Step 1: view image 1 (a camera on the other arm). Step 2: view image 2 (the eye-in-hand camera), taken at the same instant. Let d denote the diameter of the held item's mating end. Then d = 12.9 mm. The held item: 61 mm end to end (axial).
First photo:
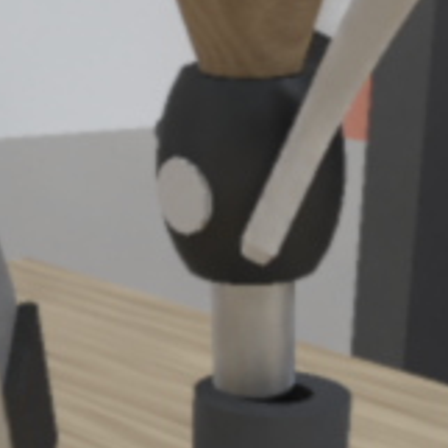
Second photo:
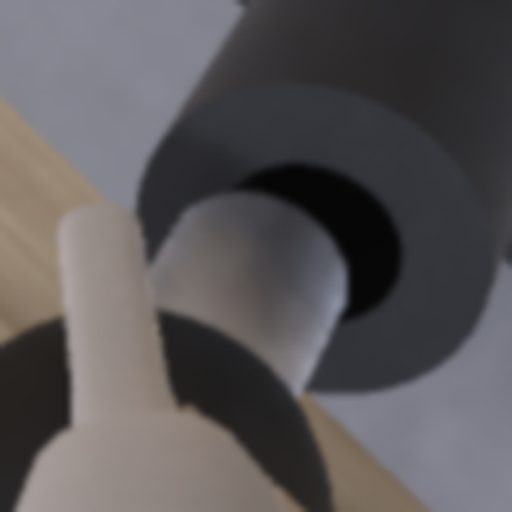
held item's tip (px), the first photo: x=253, y=383
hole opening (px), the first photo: x=272, y=391
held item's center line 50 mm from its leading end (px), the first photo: x=250, y=48
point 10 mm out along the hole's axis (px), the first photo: x=275, y=329
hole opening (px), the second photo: x=308, y=244
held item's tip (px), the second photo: x=259, y=265
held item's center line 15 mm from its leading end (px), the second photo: x=188, y=394
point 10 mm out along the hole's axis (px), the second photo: x=271, y=320
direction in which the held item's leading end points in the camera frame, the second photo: [0.45, -0.54, 0.71]
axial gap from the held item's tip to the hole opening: 2 mm
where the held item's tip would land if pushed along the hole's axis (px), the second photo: x=265, y=253
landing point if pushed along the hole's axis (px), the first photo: x=253, y=392
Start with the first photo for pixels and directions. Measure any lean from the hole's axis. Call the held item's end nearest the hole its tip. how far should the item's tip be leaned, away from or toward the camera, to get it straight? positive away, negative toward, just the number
-4°
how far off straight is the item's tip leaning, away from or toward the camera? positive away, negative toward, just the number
+4°
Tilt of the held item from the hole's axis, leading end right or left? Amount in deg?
right, 3°
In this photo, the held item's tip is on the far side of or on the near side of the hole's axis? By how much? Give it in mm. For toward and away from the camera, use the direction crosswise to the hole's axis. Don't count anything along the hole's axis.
near side, 1 mm
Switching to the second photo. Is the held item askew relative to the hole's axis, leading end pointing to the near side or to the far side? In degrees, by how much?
near side, 5°
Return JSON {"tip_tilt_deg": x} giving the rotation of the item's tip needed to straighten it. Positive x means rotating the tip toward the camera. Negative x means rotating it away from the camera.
{"tip_tilt_deg": -5}
